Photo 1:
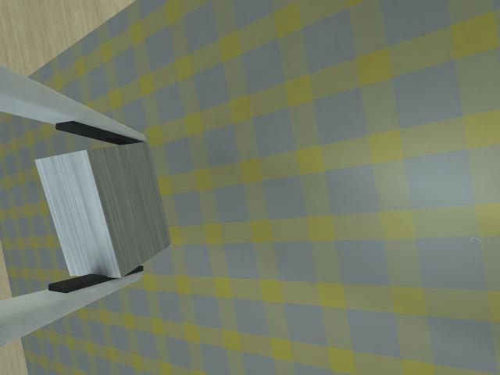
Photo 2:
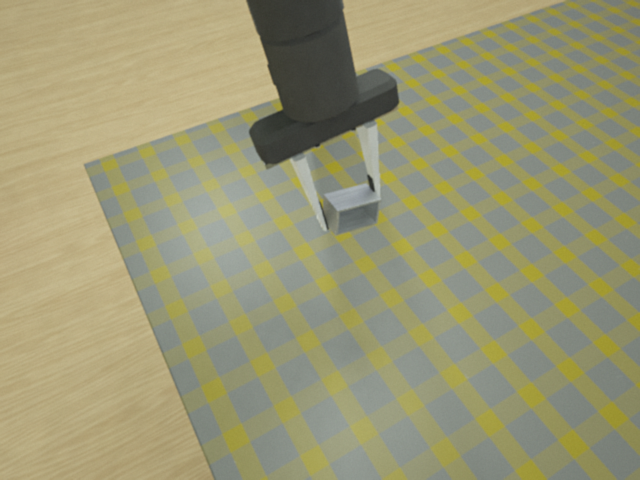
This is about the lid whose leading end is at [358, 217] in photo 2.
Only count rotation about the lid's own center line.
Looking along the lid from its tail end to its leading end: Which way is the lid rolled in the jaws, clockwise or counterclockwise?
counterclockwise

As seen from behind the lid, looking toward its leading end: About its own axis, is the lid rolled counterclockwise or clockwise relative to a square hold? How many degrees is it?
counterclockwise, 16.9°

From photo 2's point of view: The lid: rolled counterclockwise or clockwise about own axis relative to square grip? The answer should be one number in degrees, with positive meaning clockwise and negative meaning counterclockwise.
16.9
